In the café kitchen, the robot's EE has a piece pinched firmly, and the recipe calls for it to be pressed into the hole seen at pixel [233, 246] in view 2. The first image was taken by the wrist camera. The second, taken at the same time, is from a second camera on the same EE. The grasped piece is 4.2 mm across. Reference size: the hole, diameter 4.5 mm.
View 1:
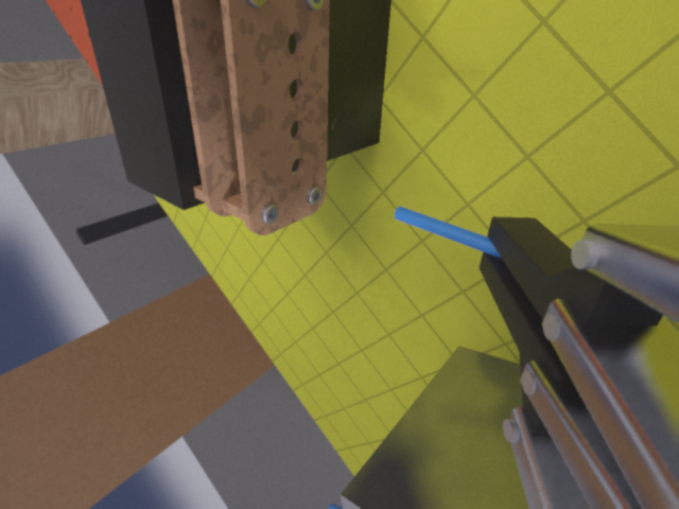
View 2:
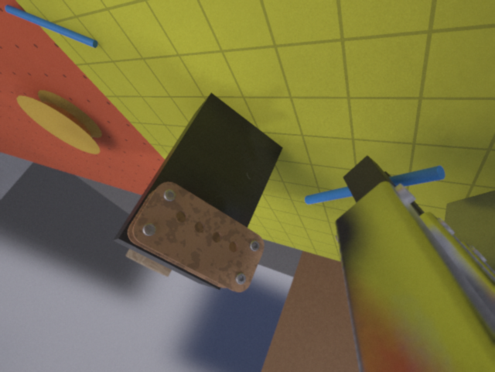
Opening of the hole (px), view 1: (298, 167)
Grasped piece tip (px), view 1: (398, 212)
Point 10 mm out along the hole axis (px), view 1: (330, 177)
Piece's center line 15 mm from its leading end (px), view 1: (441, 228)
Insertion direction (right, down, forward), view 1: [-0.77, -0.35, 0.53]
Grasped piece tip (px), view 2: (308, 199)
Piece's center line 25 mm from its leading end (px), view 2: (350, 191)
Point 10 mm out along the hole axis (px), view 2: (244, 246)
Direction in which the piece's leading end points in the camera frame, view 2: [-0.49, 0.18, 0.85]
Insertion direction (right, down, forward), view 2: [-0.48, 0.19, 0.86]
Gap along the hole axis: 9 mm
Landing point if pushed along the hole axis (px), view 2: (296, 202)
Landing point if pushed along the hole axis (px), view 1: (375, 204)

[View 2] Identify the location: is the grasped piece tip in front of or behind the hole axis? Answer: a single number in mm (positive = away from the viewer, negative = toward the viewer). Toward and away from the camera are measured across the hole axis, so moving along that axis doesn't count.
+37

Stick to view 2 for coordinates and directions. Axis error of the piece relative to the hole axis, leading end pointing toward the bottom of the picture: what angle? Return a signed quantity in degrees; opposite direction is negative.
0

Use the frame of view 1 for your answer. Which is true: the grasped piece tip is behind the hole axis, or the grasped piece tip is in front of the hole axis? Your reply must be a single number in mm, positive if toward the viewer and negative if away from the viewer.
-40

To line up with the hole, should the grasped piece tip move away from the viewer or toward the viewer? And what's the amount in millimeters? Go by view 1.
Toward, 40 mm
